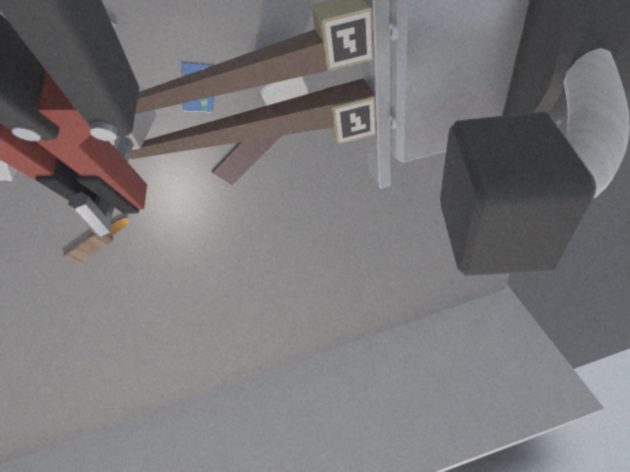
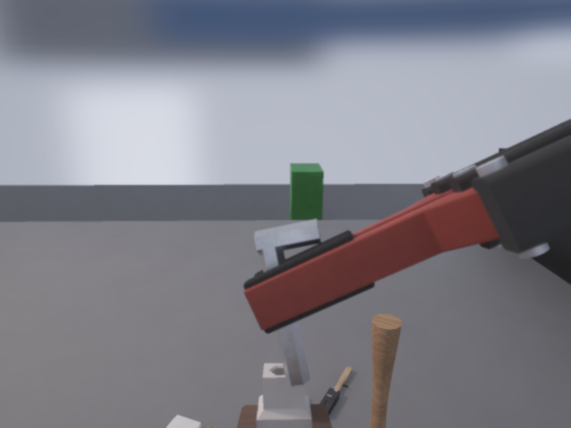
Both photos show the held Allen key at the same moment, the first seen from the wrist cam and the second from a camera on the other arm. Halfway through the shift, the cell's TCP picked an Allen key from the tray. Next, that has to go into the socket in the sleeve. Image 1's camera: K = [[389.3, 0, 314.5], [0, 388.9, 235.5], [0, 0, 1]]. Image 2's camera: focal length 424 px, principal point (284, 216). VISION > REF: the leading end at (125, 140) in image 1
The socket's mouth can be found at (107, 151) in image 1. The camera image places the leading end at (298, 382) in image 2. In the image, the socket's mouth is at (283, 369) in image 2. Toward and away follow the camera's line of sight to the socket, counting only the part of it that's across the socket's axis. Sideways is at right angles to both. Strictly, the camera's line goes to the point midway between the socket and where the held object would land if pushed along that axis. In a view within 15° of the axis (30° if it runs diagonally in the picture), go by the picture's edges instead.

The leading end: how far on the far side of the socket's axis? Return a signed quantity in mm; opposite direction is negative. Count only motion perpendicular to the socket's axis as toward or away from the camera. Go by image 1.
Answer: -9.0

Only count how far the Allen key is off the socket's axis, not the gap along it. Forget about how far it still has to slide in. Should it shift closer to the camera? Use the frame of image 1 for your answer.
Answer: No

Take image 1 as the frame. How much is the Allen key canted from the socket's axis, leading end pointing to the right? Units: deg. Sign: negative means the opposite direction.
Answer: -7.8

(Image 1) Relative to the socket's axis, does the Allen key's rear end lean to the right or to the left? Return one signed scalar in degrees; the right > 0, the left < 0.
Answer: 7.8

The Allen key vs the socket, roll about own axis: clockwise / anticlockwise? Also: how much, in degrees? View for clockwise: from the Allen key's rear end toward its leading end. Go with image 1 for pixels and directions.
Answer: Clockwise, 8.4 degrees

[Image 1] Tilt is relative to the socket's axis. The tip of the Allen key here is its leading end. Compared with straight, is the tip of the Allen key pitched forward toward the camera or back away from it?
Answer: The tip is pitched forward toward the camera.

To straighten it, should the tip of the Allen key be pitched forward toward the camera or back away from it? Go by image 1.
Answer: The tip should be pitched back away from the camera.

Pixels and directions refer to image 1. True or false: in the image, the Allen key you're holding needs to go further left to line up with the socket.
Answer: True

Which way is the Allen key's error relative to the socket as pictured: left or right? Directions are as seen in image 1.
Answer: Right
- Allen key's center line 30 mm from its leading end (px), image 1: (101, 213)
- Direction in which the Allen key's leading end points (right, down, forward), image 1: [-0.01, -0.86, 0.51]
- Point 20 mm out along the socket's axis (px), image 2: (282, 291)
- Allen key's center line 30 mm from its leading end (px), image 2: (272, 255)
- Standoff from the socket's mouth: 0.6 mm
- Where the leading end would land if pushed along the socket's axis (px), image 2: (298, 384)
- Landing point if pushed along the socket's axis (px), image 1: (125, 139)
